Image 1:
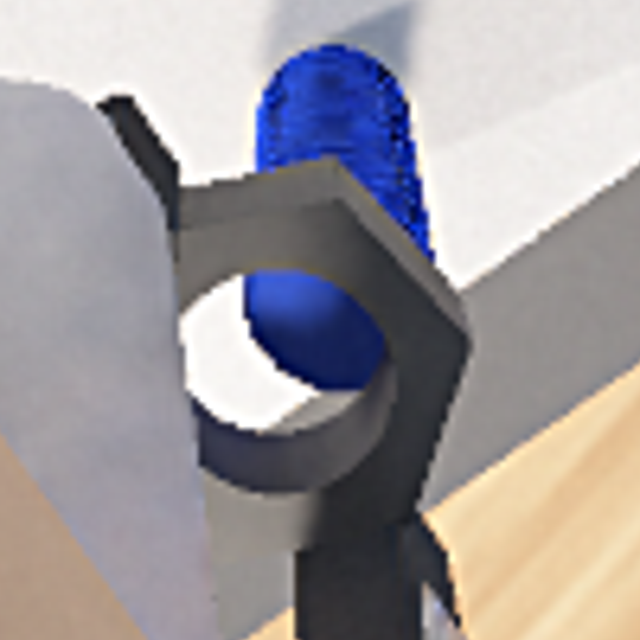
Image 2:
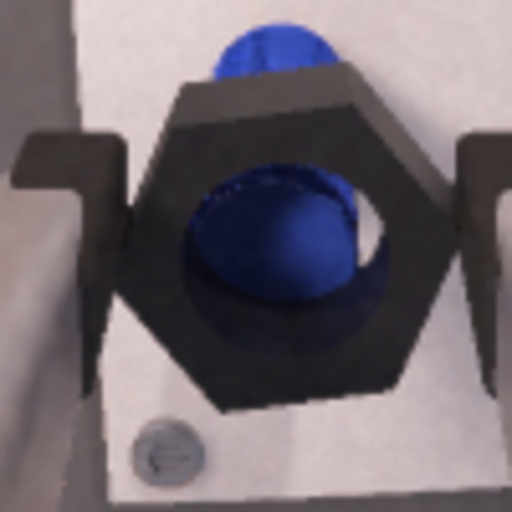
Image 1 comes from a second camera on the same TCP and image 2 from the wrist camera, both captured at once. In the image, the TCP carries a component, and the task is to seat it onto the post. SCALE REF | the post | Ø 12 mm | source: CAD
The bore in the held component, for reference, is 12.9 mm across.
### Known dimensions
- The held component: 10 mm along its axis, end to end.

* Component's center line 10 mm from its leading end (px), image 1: (278, 382)
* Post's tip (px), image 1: (341, 302)
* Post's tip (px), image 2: (272, 265)
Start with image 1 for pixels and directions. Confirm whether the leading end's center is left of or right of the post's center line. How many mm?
3.9 mm left
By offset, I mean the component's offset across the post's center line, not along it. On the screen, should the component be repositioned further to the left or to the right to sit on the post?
It should be repositioned further to the right.
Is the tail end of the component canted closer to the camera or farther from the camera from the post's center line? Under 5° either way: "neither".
neither
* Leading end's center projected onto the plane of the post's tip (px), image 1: (276, 325)
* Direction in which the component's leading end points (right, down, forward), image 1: [0.00, -0.13, 0.99]
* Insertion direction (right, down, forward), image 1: [0.02, -0.14, 0.99]
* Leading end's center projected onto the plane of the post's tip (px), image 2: (286, 208)
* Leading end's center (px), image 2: (286, 209)
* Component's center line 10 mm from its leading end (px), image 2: (285, 261)
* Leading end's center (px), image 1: (276, 327)
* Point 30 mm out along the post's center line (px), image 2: (265, 441)
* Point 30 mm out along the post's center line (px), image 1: (350, 494)
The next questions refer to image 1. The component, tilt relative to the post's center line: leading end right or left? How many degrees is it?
1° left
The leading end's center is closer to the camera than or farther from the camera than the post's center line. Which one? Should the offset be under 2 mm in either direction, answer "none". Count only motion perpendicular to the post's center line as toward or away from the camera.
none
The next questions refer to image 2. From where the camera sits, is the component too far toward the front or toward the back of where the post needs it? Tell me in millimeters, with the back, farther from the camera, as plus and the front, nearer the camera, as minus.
-4.0 mm
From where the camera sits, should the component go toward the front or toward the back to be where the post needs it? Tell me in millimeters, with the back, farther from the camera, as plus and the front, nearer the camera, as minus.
+4.0 mm
